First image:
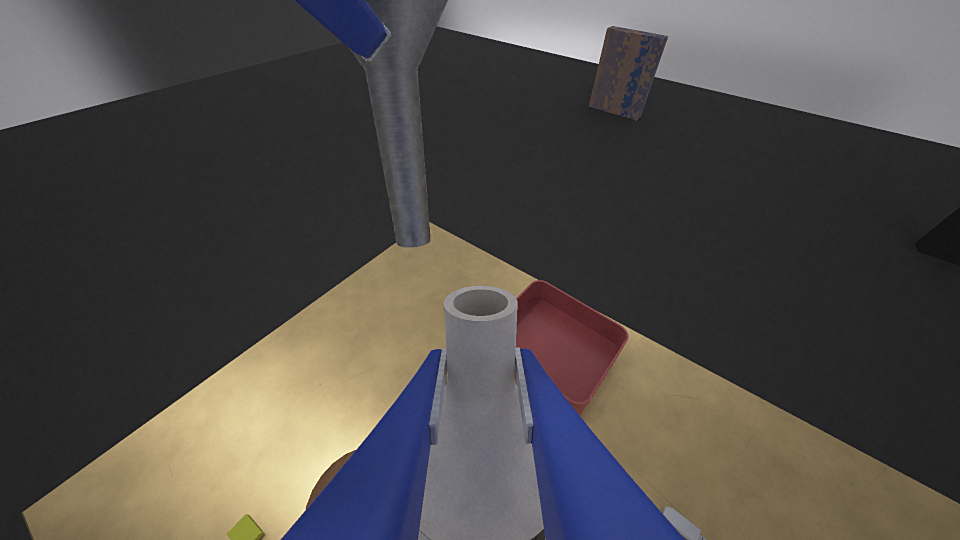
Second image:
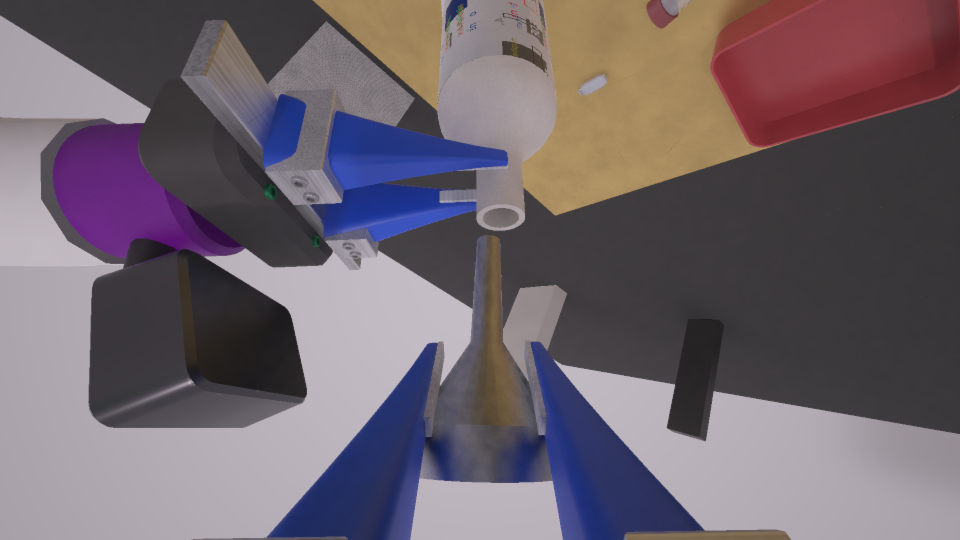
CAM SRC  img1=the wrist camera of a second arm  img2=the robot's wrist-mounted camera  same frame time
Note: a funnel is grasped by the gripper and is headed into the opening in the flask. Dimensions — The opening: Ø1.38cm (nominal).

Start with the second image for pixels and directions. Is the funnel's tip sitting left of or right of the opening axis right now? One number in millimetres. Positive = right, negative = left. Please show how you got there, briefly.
Leading end at [488, 241], opening at [500, 218]
Gap along the axis ≈ 17.6 mm
Pushed straight in, it lands at [487, 195]
Its miss has a component of 12.3 px left
Scale that way ≈ 2.8 px/mm
Offset = 12.3 / 2.8 = 4.4 mm
Final answer: -4.4
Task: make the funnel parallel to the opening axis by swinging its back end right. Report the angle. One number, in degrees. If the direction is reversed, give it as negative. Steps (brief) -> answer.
Leading end at [488, 241]
50 mm back along its center line: [485, 411]
If it were straight, that would be at [491, 411]
The difference has a component of 6.1 px left
At about 3.91 px/mm, that's 6.1 / 3.91 = 1.6 mm
Its back end leans asin(1.6 / 50) = 2° that way, so its leading end points right
Final answer: 2
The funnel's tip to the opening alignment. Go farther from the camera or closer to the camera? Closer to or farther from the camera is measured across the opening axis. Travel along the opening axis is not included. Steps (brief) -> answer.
The second image: leading end at [488, 241], opening at [500, 218]
The first image: leading end at [413, 241], opening at [480, 301]
Let g be the gap along the axis, d the offset away from the second image's camera, and s the offset to the right in the second image
s ≈ -4.4 mm
In the second image it looks 7.0 mm out along the axis: 0.85 g + 0.53 d + 0.01 s = 7.0
In the first image it looks -14.4 mm across the axis (right is positive): 1.0 d - 0.04 s = -14.4
Solving: g = 17.4 mm, d = -14.6 mm
Final answer: farther
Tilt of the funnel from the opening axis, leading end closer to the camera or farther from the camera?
farther
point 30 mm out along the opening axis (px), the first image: [480, 179]
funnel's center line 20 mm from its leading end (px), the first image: [401, 144]
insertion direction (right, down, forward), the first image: [0.00, 0.92, 0.39]
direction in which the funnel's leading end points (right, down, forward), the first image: [0.04, 0.91, 0.42]
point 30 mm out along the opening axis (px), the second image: [503, 293]
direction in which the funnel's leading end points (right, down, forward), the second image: [0.02, -0.89, 0.45]
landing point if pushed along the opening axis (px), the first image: [419, 312]
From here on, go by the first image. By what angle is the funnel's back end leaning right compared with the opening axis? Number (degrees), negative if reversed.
-2
